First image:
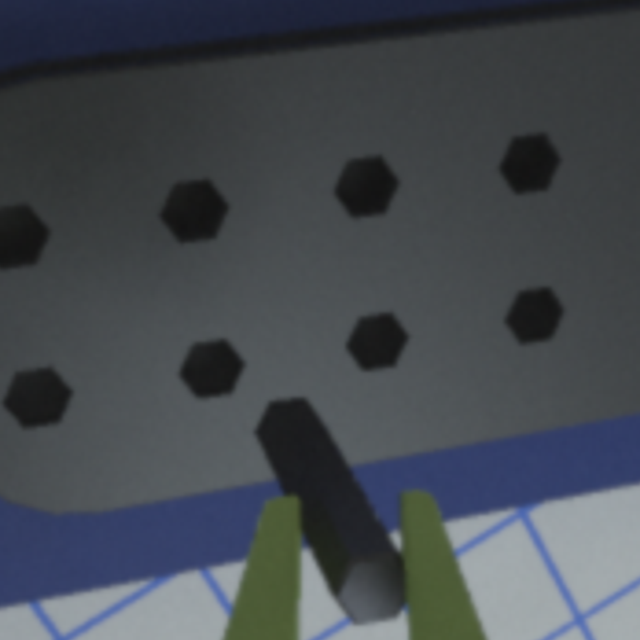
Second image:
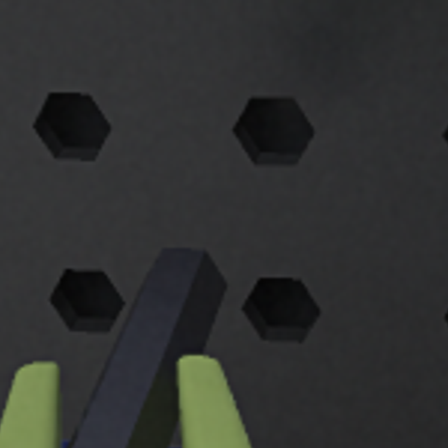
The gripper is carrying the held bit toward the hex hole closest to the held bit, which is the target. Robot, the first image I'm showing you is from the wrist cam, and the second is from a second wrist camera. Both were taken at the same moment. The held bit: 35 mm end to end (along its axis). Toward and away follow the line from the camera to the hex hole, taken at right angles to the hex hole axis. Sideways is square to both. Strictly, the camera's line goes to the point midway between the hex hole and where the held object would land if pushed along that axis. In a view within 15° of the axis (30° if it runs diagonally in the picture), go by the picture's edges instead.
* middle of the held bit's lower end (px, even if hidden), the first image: (288, 425)
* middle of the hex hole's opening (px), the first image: (211, 369)
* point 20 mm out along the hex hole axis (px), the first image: (249, 433)
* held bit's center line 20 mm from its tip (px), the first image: (333, 510)
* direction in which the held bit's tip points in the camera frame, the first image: [-0.24, -0.33, 0.91]
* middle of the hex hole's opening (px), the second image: (273, 131)
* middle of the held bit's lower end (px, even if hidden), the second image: (186, 280)
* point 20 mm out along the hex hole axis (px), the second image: (232, 214)
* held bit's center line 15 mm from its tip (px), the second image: (152, 363)
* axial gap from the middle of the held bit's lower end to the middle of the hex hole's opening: 26.8 mm
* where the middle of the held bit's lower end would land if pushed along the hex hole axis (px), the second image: (246, 161)
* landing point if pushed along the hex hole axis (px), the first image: (232, 340)
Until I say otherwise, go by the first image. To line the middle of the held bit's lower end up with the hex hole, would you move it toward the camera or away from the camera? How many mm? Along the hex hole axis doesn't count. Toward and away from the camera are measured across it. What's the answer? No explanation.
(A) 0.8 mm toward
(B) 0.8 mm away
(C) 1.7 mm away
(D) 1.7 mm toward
C
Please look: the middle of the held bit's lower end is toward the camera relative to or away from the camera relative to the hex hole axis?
toward
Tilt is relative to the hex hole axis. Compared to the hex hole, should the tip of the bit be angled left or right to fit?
Left.
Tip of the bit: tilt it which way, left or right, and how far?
2° to the left
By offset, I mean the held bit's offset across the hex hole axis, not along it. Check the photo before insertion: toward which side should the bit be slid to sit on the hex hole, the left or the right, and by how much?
The left, 3.7 mm
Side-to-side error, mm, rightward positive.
3.7 mm
